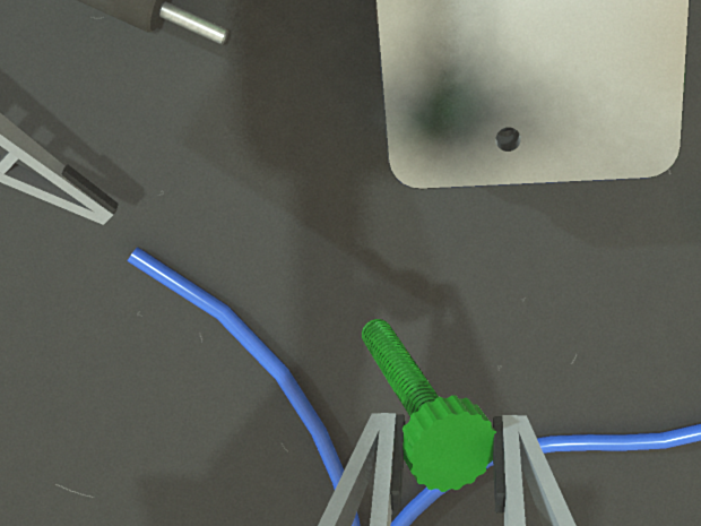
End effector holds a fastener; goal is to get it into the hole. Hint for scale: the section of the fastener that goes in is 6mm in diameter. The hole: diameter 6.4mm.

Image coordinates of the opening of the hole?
(508, 139)

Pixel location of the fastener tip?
(375, 332)

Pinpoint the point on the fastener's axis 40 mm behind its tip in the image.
(452, 449)

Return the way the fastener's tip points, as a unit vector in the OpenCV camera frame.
[-0.33, -0.41, 0.85]

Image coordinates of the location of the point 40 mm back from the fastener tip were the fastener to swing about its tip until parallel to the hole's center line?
(354, 456)

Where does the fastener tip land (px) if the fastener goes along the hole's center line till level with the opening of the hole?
(397, 204)

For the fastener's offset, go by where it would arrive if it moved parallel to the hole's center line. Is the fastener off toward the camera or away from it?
away

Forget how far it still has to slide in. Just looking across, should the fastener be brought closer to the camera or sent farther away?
closer

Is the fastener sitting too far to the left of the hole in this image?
Yes

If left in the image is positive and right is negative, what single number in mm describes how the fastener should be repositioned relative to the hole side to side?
-28.2 mm

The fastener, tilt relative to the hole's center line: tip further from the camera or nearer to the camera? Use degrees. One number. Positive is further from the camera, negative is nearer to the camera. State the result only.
-1

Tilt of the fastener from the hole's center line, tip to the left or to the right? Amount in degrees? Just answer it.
Left, 21 degrees
